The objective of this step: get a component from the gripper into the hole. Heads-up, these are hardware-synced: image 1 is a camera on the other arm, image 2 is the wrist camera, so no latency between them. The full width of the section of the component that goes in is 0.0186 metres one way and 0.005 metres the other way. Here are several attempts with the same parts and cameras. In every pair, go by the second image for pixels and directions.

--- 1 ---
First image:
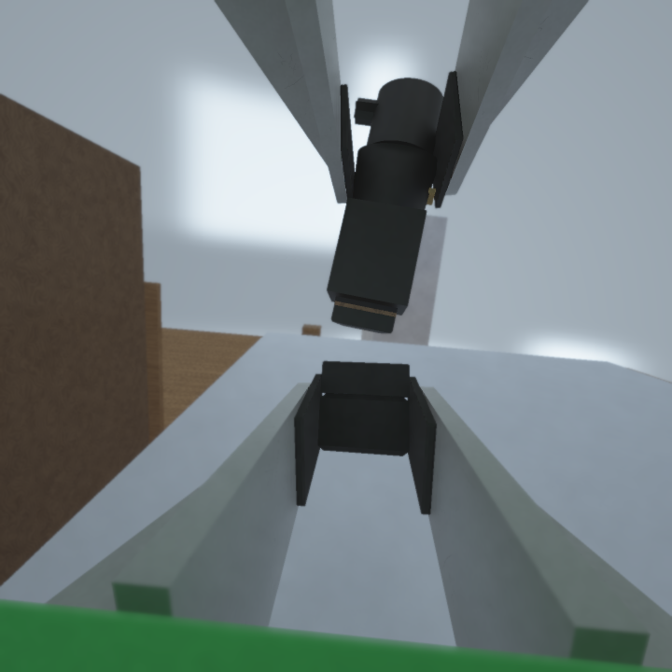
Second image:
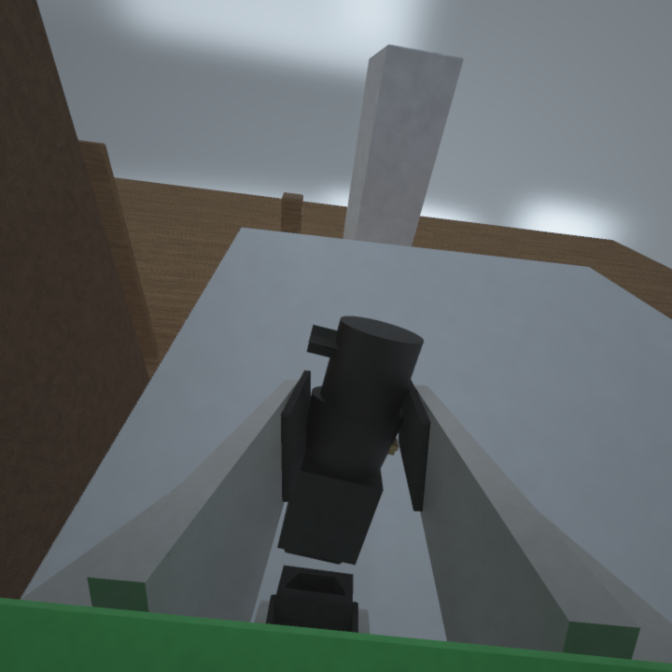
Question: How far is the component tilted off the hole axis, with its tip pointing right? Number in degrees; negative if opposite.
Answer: -10
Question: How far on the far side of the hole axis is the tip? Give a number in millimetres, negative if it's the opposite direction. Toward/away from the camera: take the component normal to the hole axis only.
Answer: 1

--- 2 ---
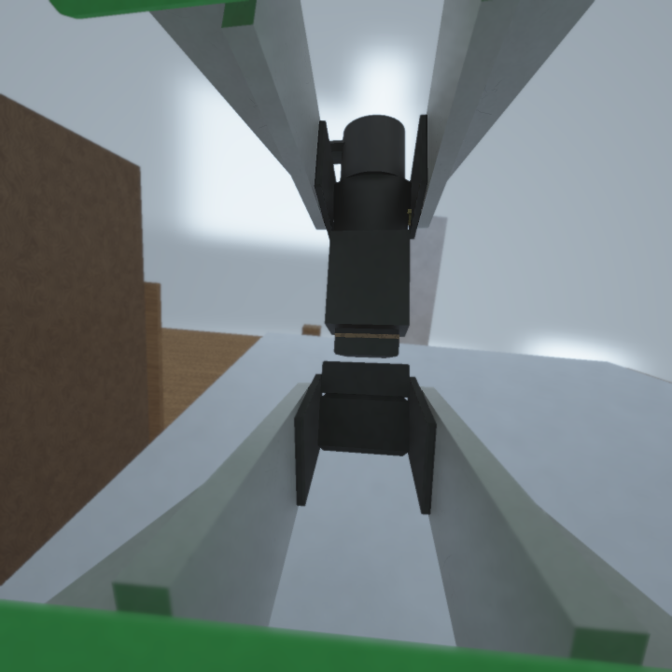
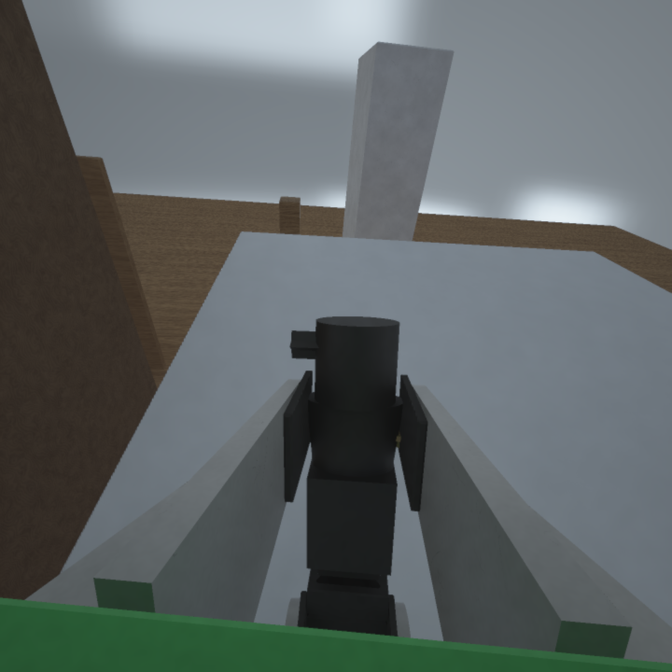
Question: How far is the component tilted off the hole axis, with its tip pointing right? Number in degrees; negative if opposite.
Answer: 0
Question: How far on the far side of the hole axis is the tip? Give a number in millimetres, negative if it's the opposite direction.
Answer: 0

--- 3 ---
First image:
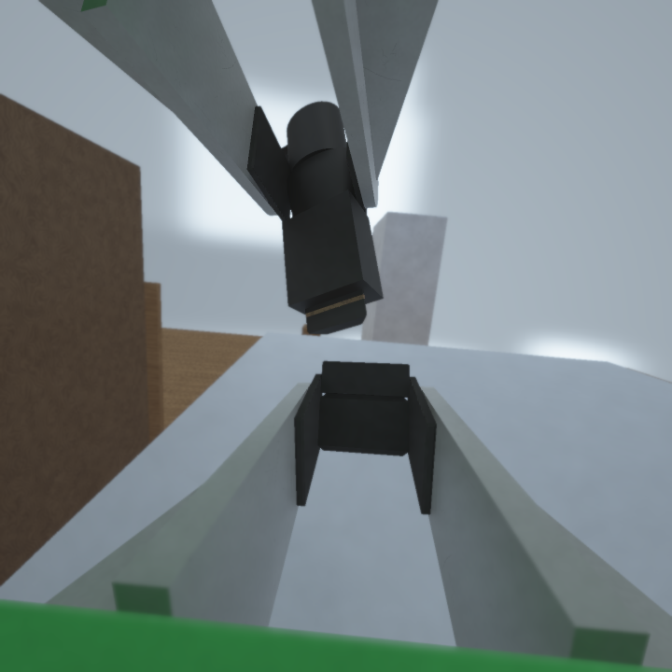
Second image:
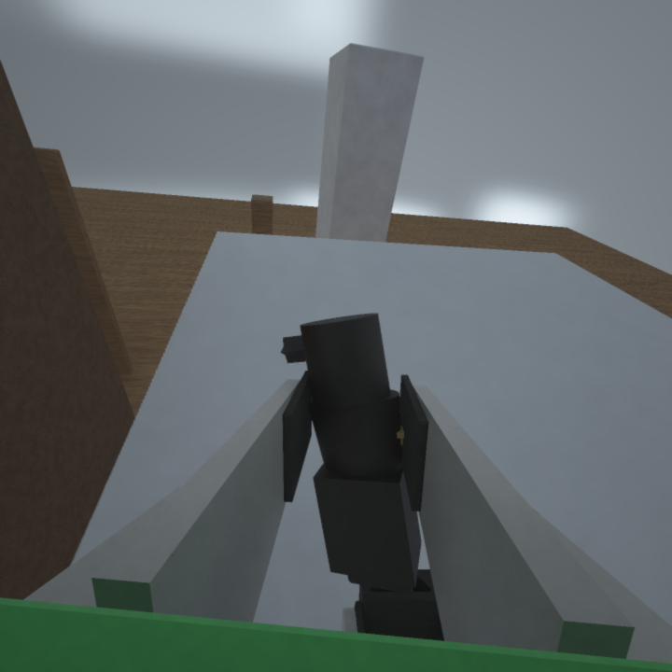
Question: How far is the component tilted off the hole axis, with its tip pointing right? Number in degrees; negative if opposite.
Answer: 12
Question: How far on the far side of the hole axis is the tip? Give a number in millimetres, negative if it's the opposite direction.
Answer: -9
